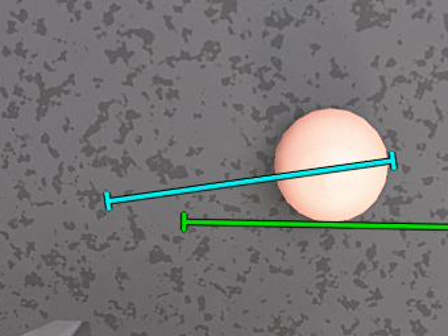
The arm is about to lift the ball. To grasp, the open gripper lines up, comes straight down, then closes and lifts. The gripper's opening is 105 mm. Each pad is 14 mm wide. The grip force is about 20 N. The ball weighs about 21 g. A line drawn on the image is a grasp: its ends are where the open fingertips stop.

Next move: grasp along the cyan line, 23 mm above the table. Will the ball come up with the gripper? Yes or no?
Yes
